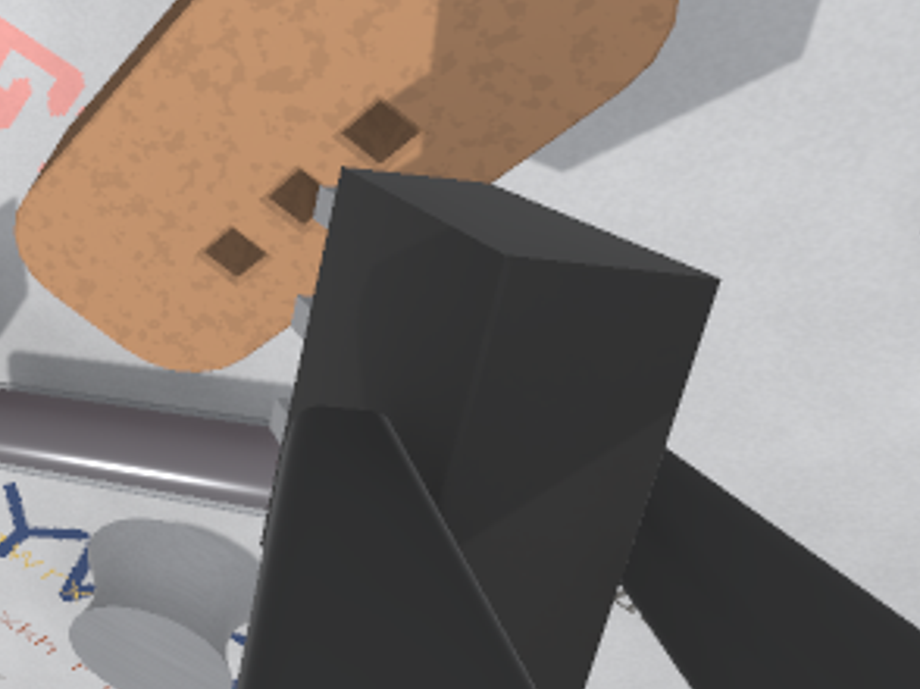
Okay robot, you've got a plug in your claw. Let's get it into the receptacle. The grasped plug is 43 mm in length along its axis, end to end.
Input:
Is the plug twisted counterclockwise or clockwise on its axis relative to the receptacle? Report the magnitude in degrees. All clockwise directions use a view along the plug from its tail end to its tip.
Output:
Counterclockwise, 29°
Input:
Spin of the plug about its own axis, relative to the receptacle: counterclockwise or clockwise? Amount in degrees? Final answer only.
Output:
Counterclockwise, 29°
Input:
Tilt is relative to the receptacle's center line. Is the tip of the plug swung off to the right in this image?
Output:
No.
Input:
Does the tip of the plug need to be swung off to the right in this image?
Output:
Yes.
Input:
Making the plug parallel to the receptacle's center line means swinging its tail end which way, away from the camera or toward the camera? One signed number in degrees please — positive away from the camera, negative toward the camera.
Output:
23
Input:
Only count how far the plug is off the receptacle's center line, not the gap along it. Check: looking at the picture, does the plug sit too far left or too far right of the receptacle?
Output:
Too far right
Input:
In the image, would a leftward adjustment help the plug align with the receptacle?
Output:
Yes
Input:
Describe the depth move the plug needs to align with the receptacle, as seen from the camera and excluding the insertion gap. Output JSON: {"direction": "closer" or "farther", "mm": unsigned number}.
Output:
{"direction": "closer", "mm": 4}
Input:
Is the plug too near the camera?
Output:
No
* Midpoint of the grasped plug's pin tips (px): (310, 312)
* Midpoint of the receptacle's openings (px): (301, 200)
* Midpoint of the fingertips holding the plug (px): (468, 447)
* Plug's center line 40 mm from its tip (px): (511, 522)
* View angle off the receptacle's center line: 34°
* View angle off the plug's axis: 27°
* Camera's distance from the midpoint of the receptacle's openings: 11.5 cm
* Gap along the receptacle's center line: 14 mm
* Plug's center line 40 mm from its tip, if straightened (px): (250, 647)
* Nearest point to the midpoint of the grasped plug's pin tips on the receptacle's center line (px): (285, 275)
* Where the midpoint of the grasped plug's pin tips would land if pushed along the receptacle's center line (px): (324, 235)
